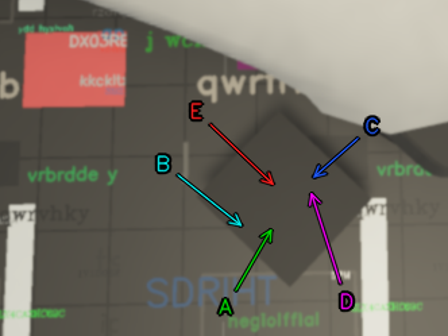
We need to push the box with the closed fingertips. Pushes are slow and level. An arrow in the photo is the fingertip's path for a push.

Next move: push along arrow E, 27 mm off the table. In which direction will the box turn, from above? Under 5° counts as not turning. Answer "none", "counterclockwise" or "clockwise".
none
